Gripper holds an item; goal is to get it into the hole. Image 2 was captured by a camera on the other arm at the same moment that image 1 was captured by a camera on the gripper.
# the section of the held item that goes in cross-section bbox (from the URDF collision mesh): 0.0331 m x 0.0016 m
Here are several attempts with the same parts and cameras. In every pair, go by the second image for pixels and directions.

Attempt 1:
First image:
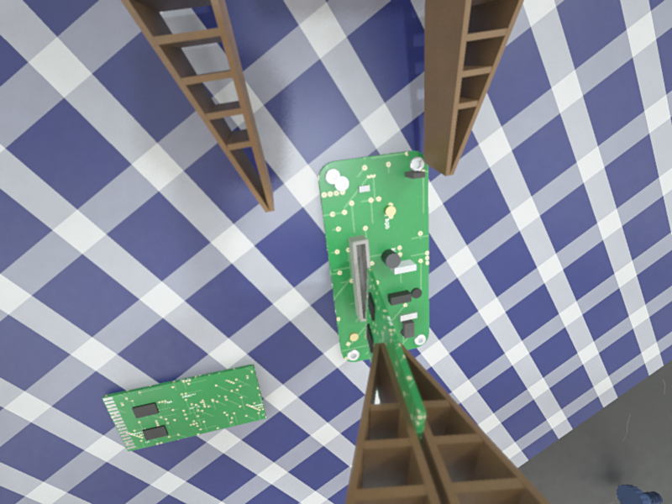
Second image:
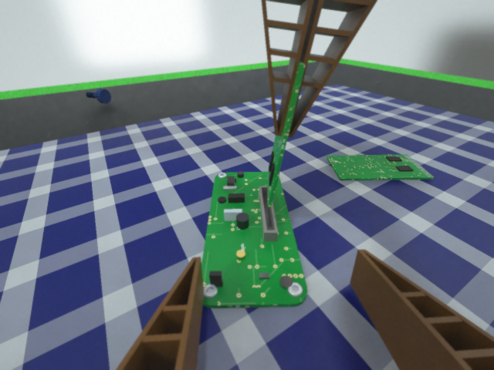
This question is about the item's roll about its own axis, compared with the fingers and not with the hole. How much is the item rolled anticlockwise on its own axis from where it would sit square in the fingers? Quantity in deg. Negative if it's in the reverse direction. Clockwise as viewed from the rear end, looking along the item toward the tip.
0
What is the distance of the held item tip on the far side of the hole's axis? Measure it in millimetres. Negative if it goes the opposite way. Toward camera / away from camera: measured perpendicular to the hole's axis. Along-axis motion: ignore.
6.1
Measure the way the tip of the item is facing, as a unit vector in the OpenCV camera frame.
[-0.12, 0.83, 0.54]

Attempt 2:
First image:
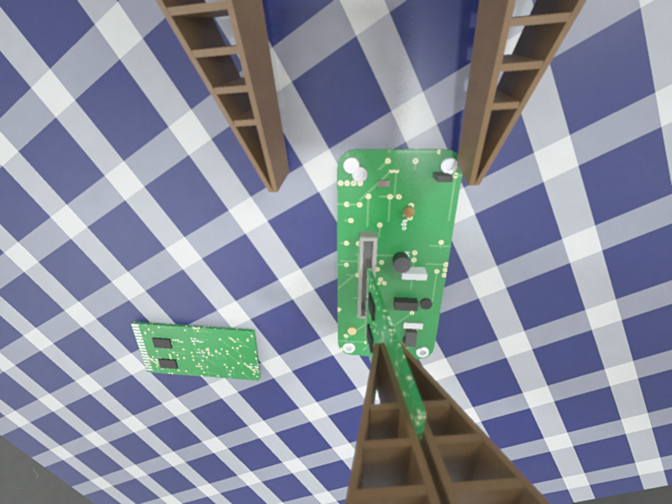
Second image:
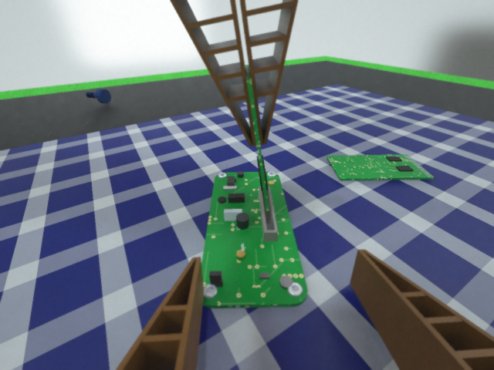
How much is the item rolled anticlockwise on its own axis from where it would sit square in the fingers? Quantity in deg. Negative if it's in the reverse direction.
0
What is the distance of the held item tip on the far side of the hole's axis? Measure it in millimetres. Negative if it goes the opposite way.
8.7
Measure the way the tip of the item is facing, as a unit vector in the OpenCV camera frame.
[0.17, 0.79, 0.59]

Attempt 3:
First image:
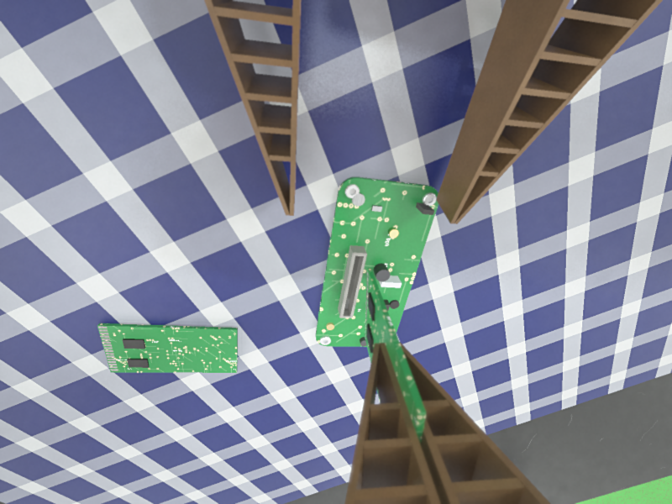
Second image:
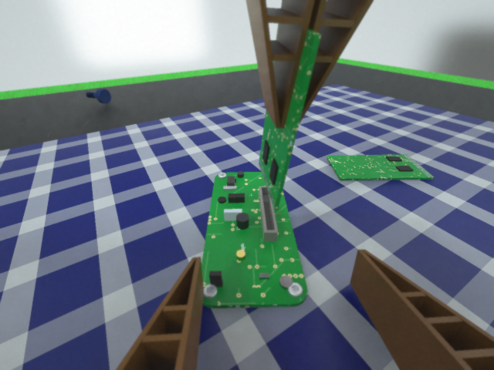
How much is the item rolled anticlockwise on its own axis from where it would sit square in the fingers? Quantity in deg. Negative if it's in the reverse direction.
0
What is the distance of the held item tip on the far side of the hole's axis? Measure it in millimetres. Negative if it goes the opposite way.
-6.7
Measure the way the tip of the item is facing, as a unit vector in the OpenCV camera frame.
[-0.06, 0.74, 0.66]

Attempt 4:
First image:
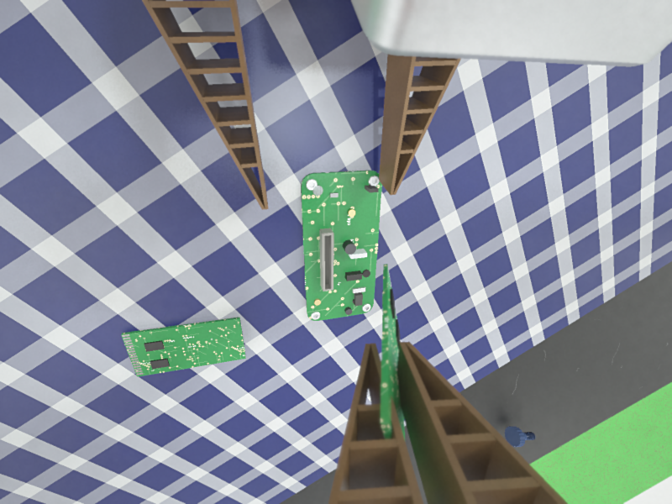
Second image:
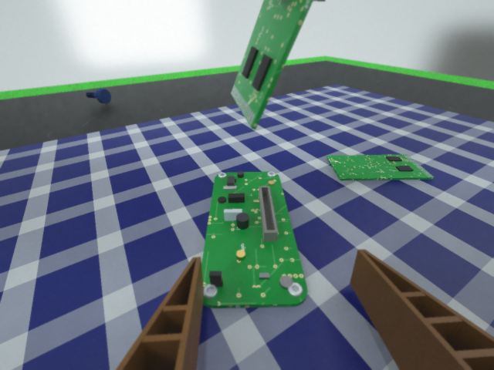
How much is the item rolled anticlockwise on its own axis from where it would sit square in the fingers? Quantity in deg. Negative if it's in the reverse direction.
13
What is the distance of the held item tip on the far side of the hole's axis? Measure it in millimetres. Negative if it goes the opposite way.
-13.3
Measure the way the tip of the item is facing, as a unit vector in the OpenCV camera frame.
[-0.37, 0.77, 0.52]

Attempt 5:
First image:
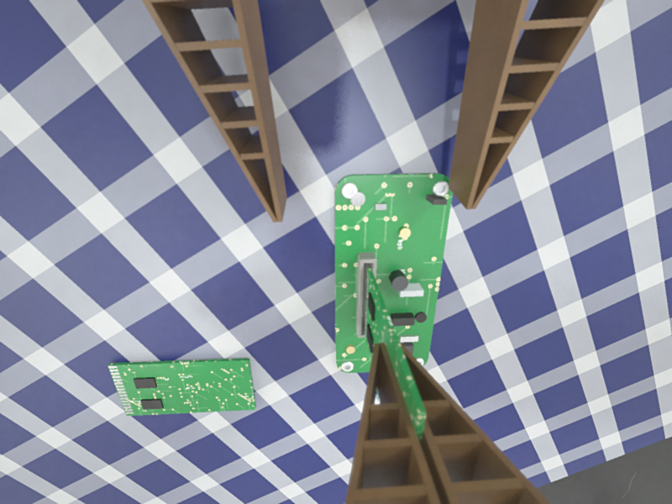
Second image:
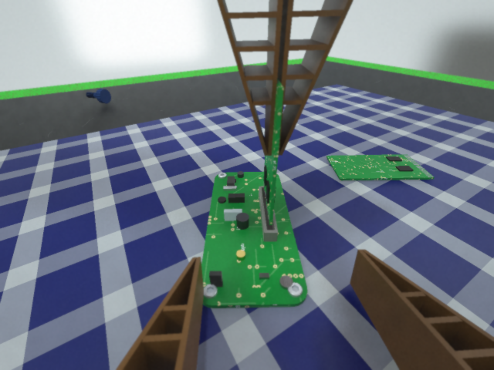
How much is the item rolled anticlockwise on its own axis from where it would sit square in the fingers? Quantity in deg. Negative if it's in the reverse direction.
0
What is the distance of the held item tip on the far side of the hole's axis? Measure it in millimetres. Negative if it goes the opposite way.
0.0
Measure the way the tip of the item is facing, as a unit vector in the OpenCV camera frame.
[0.02, 0.81, 0.59]
